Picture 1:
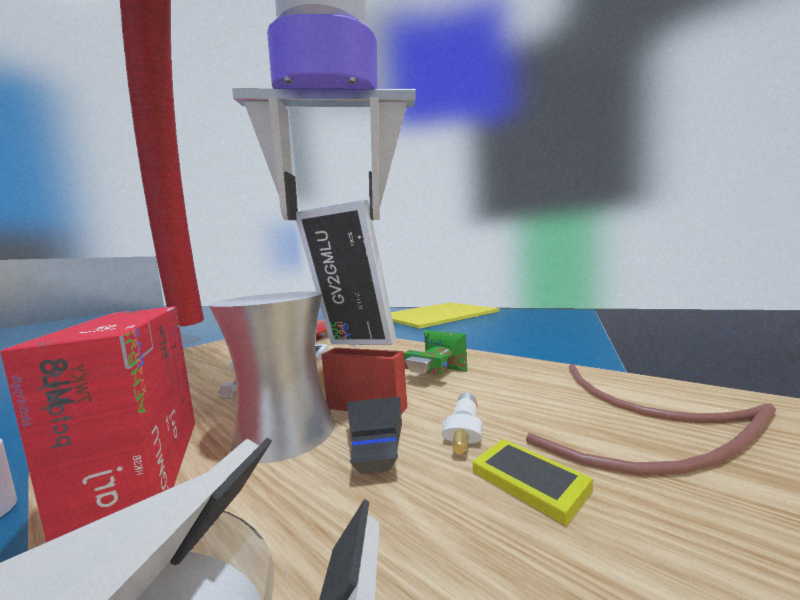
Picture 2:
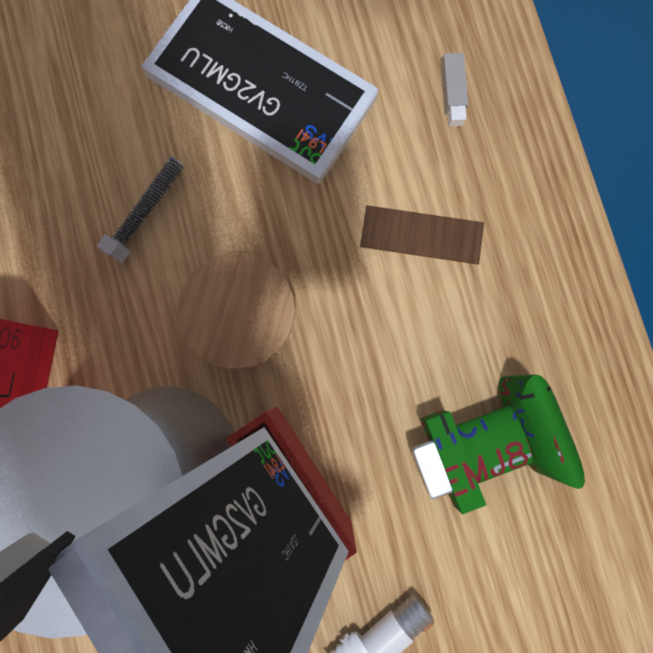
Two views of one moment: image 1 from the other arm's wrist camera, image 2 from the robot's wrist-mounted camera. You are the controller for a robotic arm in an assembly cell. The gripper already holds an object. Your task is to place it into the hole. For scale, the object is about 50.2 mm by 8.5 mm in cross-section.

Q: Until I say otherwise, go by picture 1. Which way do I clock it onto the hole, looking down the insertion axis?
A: Clockwise

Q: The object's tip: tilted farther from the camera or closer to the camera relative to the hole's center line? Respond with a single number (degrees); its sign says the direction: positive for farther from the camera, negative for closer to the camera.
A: +11

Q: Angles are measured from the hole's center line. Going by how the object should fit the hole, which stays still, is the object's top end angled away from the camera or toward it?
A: The top end is angled 11 degrees toward the camera.

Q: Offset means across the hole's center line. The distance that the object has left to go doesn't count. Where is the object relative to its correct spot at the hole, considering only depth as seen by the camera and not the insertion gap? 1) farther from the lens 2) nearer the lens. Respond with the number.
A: 1

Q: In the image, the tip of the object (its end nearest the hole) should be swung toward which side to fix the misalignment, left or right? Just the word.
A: left

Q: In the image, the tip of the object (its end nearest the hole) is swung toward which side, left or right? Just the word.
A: right

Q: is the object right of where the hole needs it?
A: yes

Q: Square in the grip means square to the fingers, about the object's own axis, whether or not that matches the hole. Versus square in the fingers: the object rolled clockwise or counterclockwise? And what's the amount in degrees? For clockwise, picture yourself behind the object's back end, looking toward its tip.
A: clockwise, 21°
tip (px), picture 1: [363, 342]
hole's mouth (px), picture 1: [361, 352]
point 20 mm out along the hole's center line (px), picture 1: [359, 325]
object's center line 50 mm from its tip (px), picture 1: [347, 278]
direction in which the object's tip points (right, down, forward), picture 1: [0.18, 0.93, 0.34]
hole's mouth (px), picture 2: [290, 494]
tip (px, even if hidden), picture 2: [296, 494]
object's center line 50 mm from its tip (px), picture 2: [244, 556]
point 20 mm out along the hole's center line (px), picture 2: [286, 507]
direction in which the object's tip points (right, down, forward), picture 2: [0.21, -0.01, 0.98]
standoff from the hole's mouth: 7 mm
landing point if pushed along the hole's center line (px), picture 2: [297, 490]
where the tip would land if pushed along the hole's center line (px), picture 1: [363, 351]

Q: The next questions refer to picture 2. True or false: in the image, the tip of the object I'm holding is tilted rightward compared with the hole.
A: True

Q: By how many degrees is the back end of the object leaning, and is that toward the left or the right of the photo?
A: 12°, toward the left.
